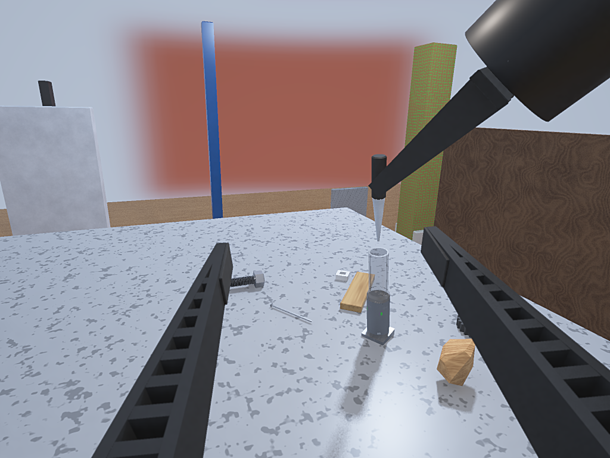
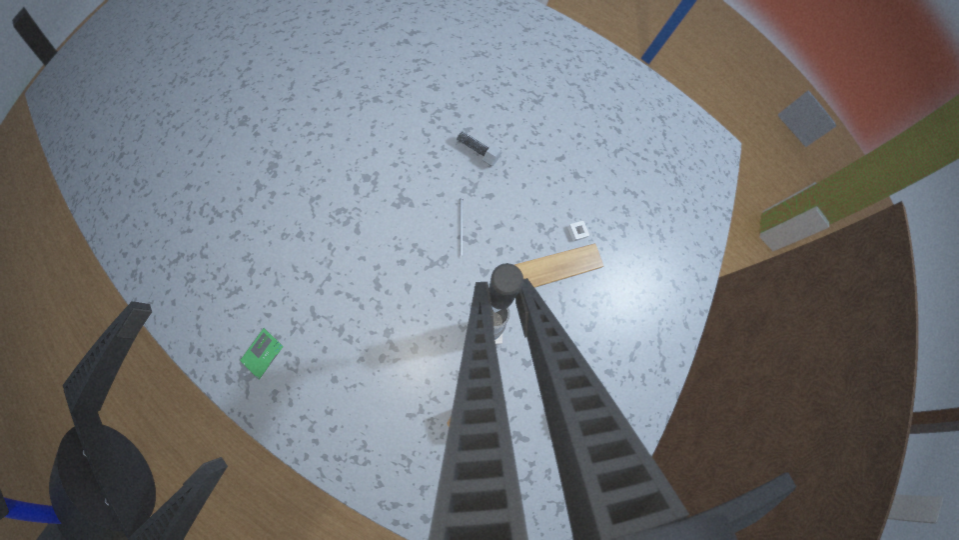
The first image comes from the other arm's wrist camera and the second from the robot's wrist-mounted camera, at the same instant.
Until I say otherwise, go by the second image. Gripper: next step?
It's lined up and straight, so push it straight in.
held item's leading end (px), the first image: [378, 241]
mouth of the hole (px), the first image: [378, 251]
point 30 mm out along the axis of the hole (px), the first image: [378, 222]
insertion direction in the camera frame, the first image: [0.08, 0.91, 0.40]
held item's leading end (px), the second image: [495, 310]
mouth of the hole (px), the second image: [495, 313]
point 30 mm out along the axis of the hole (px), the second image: [498, 305]
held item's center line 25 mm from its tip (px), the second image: [498, 303]
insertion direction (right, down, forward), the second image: [-0.01, 0.26, 0.96]
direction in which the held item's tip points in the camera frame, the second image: [-0.01, 0.26, 0.97]
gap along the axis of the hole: 11.5 mm
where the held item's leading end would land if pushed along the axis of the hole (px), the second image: [494, 313]
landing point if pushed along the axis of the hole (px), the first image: [378, 252]
